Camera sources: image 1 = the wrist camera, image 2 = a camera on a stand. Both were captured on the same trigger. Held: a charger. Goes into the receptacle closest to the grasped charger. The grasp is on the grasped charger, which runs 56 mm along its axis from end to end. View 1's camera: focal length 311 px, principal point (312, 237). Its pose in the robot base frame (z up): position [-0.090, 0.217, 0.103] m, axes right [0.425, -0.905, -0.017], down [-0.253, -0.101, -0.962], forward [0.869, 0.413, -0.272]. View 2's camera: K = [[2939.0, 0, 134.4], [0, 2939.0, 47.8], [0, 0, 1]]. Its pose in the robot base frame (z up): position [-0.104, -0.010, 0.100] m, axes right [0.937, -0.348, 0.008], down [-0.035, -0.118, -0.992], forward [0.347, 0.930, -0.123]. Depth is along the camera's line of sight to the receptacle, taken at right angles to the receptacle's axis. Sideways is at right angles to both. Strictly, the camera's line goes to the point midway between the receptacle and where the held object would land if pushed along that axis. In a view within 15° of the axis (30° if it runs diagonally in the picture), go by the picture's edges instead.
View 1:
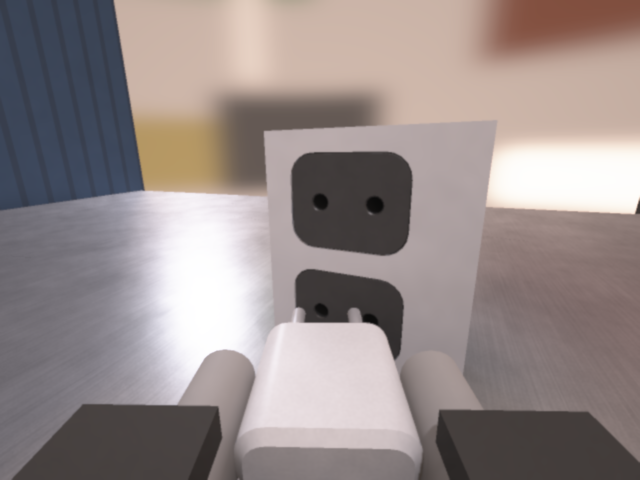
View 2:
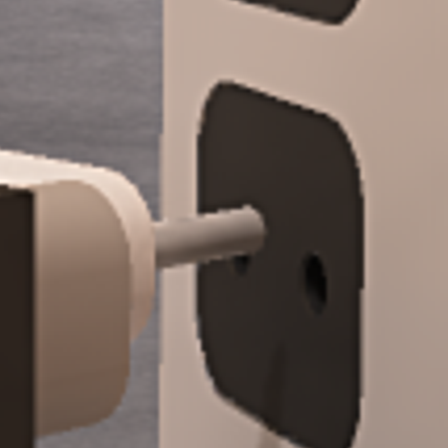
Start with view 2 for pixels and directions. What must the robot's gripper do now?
Tilt the charger's tail end 4° toward the top of the picture and 23° to the far side, pivoting on its tip. Shift the charger 5.3 mm toward the bottom of the picture and 2.9 mm to the near side. Then slide it straight in.
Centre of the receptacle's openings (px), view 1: (344, 316)
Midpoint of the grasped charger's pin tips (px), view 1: (326, 312)
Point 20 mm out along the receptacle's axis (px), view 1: (323, 346)
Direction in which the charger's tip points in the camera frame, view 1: [0.04, -0.27, 0.96]
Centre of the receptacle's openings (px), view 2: (273, 265)
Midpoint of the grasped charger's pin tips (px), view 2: (183, 216)
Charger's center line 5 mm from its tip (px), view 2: (146, 222)
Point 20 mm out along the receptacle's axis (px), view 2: (81, 278)
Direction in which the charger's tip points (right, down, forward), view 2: [0.73, -0.08, 0.68]
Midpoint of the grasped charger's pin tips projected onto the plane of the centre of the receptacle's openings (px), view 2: (258, 211)
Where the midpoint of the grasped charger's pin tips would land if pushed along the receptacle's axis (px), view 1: (334, 302)

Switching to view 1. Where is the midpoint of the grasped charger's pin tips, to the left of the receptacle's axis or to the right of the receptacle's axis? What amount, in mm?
5.8 mm left
